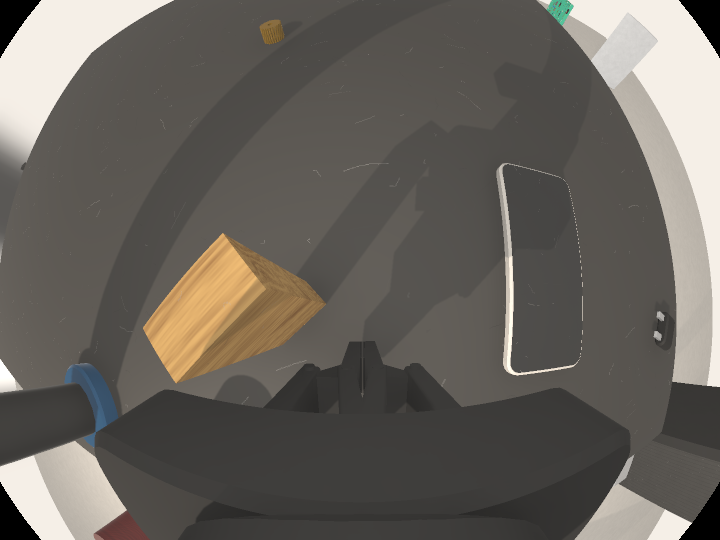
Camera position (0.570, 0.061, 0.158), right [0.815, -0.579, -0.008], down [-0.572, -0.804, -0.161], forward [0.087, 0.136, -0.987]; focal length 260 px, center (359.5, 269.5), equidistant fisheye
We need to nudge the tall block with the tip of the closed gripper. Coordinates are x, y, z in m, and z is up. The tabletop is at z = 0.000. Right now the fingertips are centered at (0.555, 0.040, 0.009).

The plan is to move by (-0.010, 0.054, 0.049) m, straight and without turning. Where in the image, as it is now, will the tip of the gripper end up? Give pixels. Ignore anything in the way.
(264, 280)

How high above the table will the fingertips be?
0.058 m

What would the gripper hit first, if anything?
The tall block

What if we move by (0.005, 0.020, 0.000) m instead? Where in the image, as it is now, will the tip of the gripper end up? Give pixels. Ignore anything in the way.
(348, 323)

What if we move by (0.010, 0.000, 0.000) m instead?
(376, 347)

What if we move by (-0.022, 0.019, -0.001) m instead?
(312, 350)

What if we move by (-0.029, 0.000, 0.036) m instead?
(310, 404)

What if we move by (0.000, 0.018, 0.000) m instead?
(344, 332)
